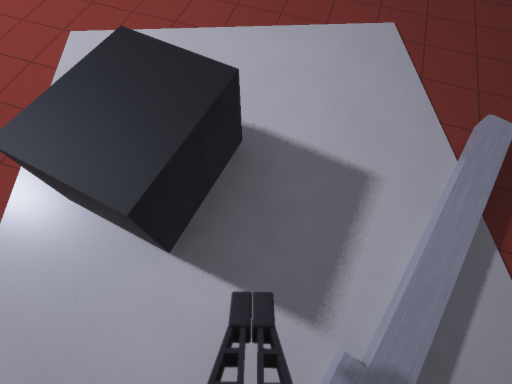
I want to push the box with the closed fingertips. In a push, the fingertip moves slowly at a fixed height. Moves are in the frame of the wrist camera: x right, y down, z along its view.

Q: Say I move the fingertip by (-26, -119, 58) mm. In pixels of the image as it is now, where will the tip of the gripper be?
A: (211, 65)

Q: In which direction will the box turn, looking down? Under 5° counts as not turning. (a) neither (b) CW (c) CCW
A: c

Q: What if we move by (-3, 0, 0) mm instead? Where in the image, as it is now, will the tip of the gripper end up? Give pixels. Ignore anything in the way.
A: (244, 300)

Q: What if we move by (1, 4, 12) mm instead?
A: (256, 299)

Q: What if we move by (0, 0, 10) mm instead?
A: (252, 290)

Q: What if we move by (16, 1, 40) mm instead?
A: (283, 274)

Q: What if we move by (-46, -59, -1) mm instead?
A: (133, 148)

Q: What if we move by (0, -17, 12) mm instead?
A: (252, 250)

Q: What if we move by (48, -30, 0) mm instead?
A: (373, 223)
